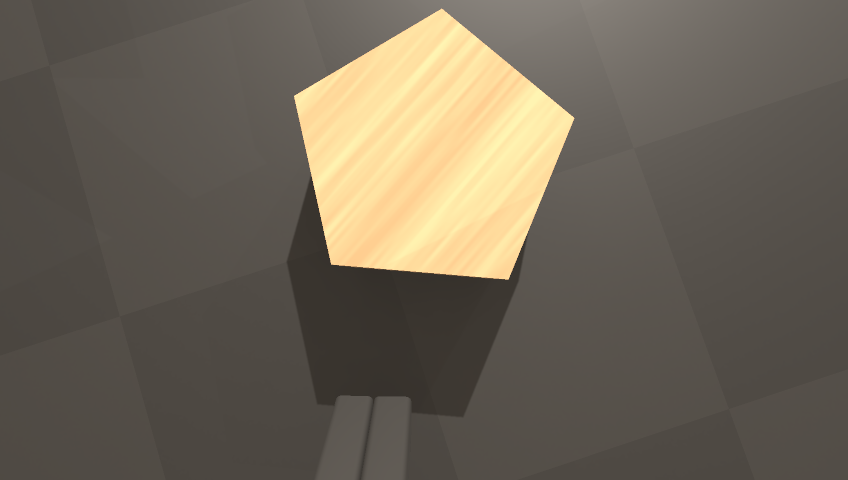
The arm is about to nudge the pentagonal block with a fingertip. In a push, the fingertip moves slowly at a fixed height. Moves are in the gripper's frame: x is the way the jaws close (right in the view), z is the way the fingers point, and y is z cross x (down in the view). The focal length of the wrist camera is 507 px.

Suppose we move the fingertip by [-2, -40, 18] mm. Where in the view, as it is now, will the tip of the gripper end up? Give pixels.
[368, 181]

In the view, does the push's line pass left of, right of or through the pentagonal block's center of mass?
Left of it

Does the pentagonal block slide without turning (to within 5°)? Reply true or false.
false
